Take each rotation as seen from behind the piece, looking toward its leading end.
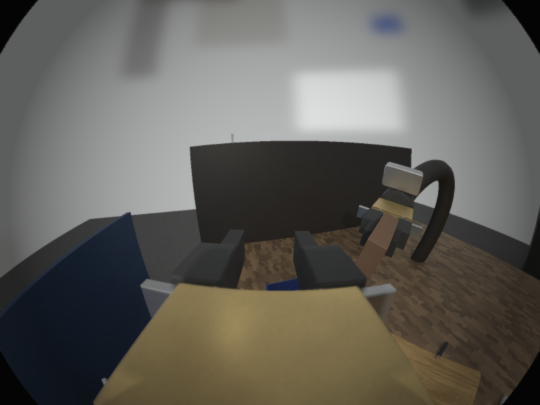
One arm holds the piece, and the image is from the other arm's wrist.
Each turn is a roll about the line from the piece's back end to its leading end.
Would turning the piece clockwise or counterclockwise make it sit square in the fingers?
clockwise
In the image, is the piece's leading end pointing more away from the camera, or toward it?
toward
